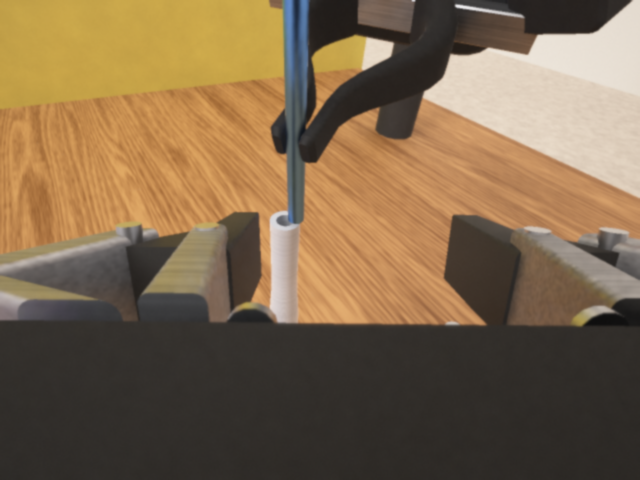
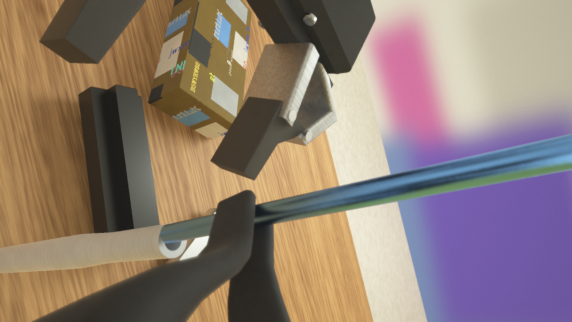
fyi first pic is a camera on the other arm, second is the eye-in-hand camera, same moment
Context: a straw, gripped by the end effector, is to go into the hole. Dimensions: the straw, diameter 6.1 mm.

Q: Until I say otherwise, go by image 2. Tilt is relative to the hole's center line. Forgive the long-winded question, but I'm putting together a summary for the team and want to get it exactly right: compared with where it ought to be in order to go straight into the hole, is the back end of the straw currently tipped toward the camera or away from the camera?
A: Away
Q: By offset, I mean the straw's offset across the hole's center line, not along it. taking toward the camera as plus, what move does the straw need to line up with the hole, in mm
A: -4 mm
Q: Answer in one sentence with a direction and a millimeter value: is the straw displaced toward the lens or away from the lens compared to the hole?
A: It is displaced 4 mm toward the lens.
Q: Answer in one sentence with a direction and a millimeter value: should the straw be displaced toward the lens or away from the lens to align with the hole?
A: It should be displaced 4 mm away from the lens.
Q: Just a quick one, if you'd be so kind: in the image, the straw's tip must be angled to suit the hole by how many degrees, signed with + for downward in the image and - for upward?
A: -3°
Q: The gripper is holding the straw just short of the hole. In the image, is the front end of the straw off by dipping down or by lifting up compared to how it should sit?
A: down
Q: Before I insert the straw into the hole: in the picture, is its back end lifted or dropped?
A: Lifted
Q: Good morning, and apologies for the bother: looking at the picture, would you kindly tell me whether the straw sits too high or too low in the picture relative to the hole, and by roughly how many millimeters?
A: Too high, by 2 mm
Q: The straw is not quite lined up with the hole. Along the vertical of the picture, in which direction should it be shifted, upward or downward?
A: Downward
